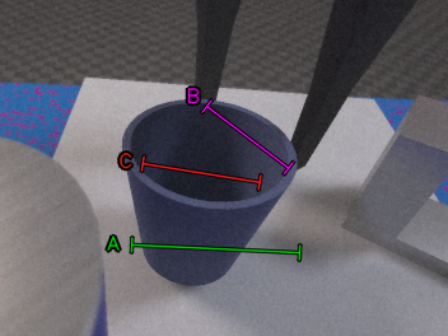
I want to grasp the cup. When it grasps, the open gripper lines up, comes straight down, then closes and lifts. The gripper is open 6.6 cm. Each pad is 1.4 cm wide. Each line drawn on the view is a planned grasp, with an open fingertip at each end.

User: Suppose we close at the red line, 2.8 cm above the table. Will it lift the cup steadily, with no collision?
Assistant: No.
